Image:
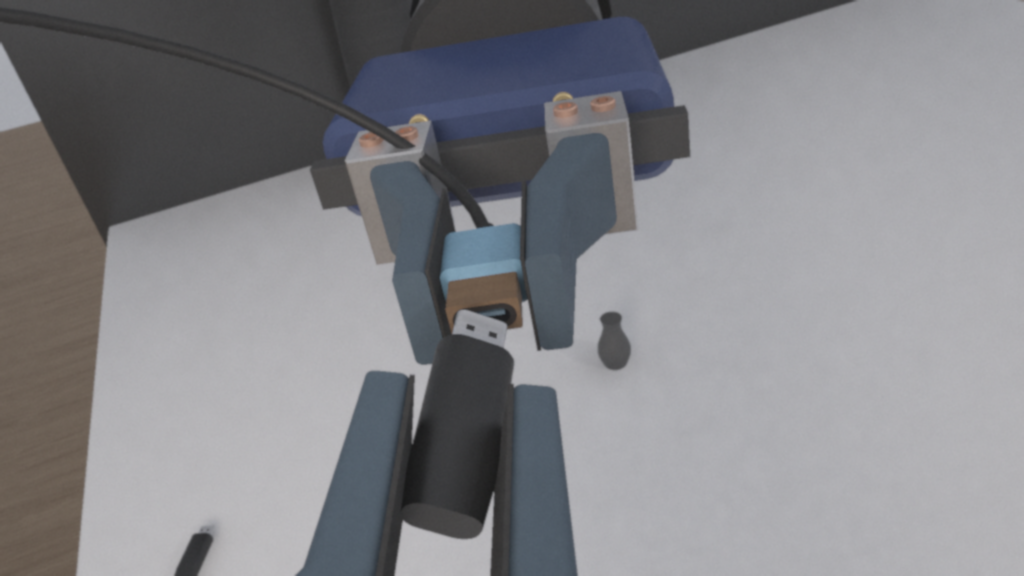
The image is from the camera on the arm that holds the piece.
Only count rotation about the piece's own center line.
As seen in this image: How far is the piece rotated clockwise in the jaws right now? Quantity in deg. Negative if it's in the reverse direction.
+14

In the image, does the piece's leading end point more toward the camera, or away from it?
Away

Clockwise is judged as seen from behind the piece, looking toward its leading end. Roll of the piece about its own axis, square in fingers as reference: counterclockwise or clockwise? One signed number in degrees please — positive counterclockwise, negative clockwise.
-14

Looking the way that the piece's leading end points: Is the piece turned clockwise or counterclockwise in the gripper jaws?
Clockwise

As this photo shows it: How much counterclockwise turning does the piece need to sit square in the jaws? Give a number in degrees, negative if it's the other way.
+14
